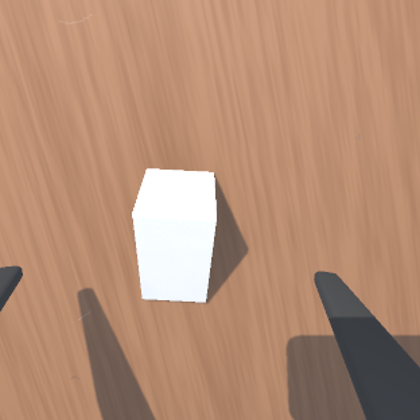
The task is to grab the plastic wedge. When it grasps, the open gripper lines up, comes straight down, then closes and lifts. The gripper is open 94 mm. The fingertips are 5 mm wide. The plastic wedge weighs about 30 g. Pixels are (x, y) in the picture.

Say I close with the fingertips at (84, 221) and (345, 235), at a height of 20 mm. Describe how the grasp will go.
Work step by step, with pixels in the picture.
Way in: clear.
The fingers overlap it by 14 mm from their tips.
Width at the pads: 26 mm
Once gripped, the pads press on it about 5° from head-on.
Weight: about 30 g
Center of mass: (176, 233), 6 mm horizontally from the middle of where it's gripped
The pads can hold that.
Answer: It's held firmly, and lifts cleanly.
